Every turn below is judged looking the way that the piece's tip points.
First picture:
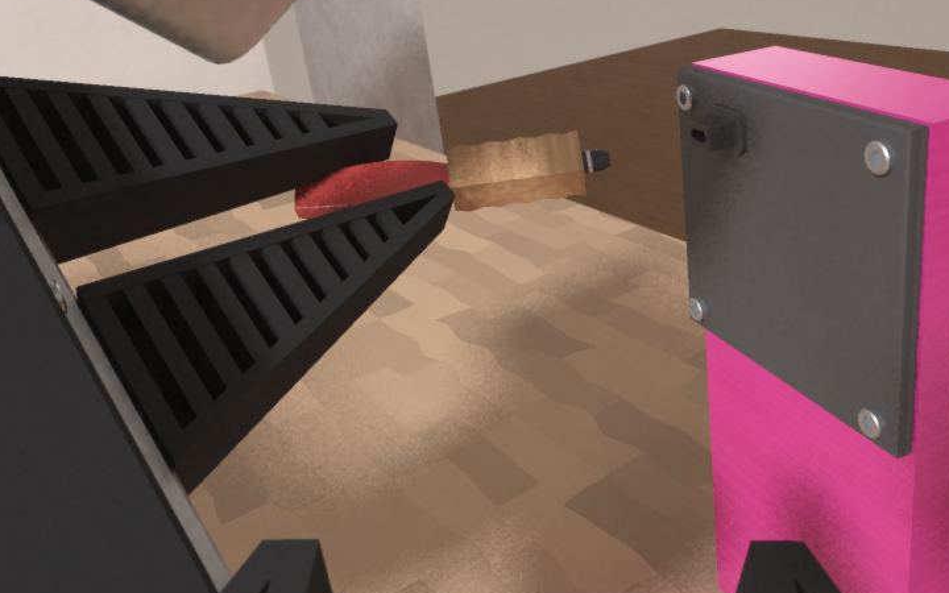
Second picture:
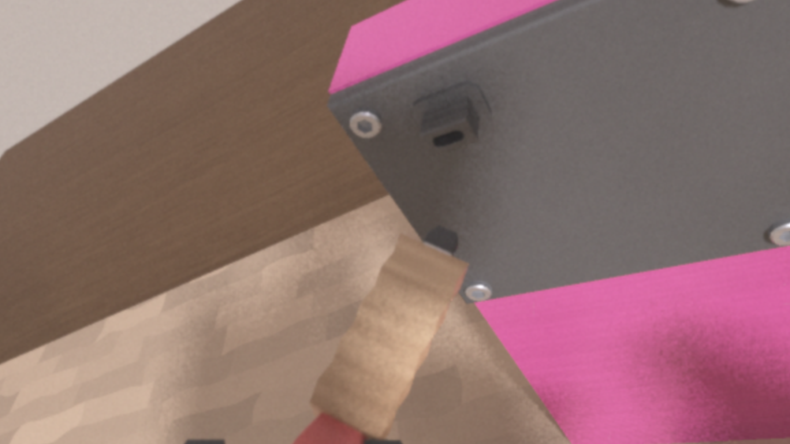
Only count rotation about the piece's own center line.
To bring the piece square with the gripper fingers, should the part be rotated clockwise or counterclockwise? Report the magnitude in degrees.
6.7 deg clockwise
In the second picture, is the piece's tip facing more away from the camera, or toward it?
away
